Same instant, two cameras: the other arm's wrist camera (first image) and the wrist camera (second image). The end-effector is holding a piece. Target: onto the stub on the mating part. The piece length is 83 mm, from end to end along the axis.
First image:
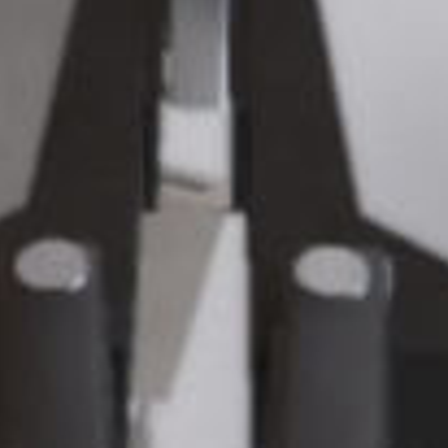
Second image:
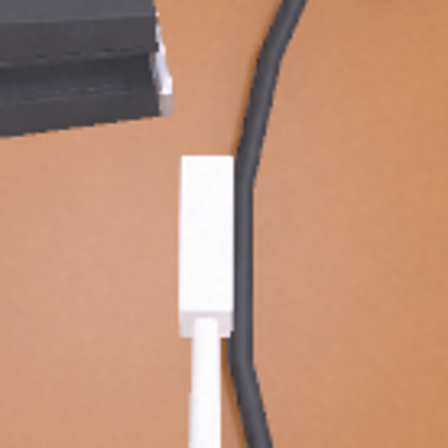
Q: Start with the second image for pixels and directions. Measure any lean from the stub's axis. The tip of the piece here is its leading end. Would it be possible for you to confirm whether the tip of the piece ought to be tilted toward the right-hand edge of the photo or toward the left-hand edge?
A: It ought to be tilted toward the left-hand edge.

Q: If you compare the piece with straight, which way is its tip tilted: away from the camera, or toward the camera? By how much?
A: Toward the camera, 14 degrees

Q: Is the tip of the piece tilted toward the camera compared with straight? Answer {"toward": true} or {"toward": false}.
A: {"toward": true}

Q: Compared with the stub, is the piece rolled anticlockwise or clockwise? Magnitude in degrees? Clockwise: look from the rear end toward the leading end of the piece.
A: 0°

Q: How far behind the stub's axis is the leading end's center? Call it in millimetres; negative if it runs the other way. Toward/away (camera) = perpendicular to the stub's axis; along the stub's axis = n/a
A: +1.7

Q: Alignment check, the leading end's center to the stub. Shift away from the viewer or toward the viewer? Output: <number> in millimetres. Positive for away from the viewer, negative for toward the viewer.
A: -1.7
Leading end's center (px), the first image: (178, 181)
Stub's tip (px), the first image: (195, 107)
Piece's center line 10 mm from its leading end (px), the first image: (149, 277)
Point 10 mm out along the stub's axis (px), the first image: (193, 200)
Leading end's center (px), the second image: (206, 171)
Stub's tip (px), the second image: (167, 105)
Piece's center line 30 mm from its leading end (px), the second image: (205, 401)
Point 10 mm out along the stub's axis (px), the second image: (178, 163)
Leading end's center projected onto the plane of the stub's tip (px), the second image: (193, 109)
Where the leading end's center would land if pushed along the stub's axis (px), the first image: (180, 84)

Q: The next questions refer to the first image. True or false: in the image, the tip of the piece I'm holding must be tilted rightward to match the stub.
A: False

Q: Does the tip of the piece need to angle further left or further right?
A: Further left
